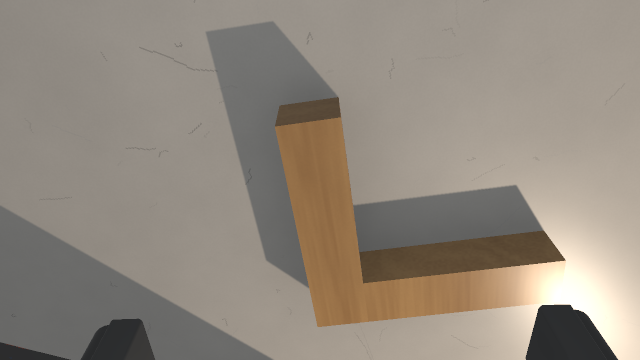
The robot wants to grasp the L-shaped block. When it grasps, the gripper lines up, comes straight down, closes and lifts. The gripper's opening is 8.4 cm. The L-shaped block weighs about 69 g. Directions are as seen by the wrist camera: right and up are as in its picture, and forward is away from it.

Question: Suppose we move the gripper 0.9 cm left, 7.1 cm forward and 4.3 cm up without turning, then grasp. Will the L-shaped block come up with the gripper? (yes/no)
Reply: no

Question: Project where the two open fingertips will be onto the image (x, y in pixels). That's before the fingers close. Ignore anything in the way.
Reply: [196, 163] and [417, 154]

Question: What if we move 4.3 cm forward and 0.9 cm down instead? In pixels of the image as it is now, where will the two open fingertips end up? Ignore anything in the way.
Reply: [202, 322] and [466, 313]

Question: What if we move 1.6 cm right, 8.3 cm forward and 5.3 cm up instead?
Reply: [267, 139] and [474, 130]
